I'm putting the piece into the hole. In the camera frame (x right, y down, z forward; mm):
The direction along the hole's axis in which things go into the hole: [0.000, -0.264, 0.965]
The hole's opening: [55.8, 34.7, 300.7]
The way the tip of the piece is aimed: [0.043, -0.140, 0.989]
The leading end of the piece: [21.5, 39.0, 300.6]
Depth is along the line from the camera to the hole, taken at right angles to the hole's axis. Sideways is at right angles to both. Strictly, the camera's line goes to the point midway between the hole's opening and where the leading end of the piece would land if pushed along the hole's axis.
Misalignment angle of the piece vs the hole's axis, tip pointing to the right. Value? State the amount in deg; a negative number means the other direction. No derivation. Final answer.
0
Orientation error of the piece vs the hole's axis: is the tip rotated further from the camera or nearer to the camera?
Further
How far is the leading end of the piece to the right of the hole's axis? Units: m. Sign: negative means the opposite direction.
-0.0337
